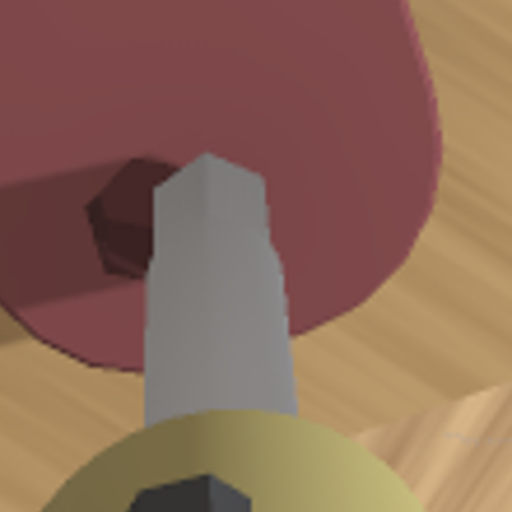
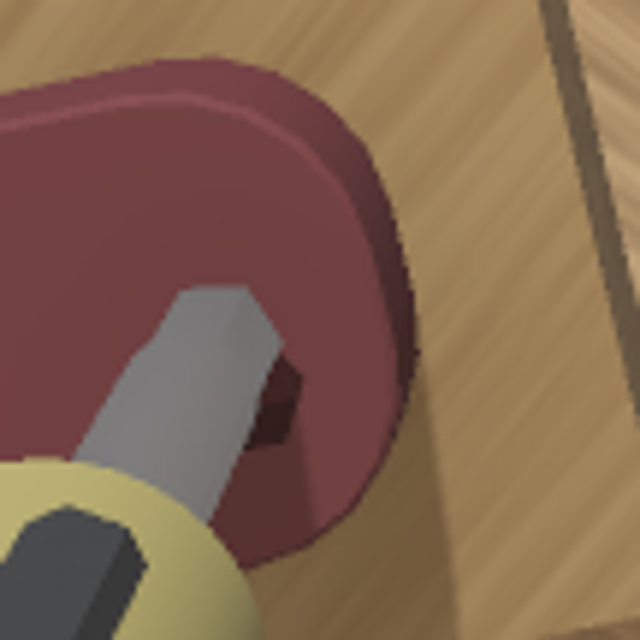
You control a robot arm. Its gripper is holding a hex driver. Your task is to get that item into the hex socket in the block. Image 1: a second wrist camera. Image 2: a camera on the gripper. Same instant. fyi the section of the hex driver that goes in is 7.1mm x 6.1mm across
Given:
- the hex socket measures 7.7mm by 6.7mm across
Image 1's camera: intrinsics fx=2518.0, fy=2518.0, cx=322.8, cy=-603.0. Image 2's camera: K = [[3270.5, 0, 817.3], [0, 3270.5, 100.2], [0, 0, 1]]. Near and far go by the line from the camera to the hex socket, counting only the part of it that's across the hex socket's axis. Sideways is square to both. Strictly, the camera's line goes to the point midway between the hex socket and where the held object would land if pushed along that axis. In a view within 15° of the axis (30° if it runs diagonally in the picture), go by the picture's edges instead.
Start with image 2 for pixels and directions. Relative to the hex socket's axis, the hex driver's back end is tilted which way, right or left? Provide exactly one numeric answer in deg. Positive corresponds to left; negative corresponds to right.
-1.3
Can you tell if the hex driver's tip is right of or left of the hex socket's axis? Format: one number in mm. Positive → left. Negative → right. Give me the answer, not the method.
2.2
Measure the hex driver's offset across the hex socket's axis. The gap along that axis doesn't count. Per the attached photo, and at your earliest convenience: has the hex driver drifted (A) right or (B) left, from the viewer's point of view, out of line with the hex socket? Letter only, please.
B
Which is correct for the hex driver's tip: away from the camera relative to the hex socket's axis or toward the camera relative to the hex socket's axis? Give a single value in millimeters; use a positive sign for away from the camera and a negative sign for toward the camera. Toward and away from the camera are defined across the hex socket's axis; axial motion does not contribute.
-2.5
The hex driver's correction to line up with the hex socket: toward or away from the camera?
Away
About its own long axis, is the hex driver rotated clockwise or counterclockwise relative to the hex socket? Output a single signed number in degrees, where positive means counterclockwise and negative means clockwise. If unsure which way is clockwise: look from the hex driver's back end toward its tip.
-11.7
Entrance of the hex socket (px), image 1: (152, 221)
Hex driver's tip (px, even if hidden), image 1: (211, 211)
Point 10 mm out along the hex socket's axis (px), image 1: (154, 291)
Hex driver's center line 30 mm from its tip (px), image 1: (223, 467)
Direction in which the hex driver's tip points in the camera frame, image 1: [-0.06, -0.05, 1.00]
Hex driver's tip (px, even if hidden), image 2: (218, 340)
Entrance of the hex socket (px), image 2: (236, 392)
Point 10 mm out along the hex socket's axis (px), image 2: (203, 450)
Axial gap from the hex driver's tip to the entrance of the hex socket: 1.2 mm
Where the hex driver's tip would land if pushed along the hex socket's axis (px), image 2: (222, 334)
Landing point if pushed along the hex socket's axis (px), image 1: (210, 203)
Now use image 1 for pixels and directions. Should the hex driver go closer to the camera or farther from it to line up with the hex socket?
Farther
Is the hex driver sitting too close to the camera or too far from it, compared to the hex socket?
Too close
